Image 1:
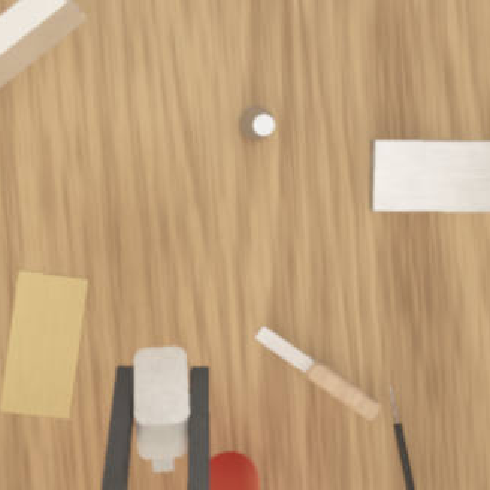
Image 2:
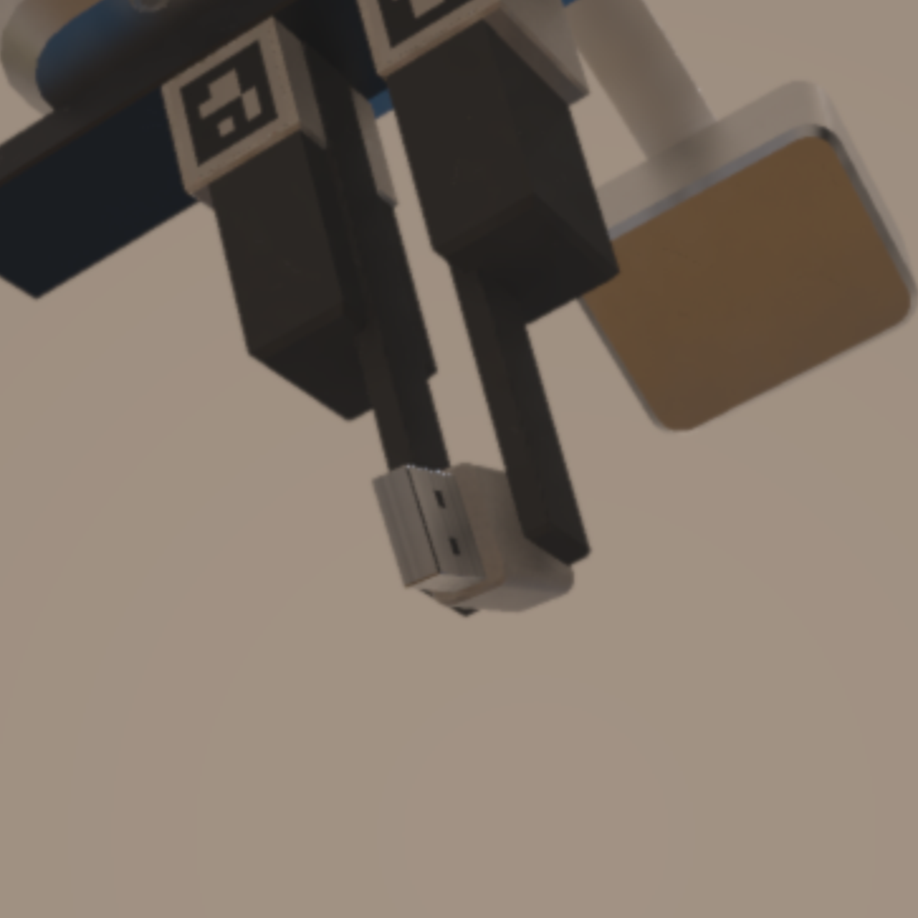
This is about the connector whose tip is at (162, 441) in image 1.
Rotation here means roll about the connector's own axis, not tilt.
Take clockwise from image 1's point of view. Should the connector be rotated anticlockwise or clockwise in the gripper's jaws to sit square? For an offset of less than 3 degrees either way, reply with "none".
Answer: clockwise
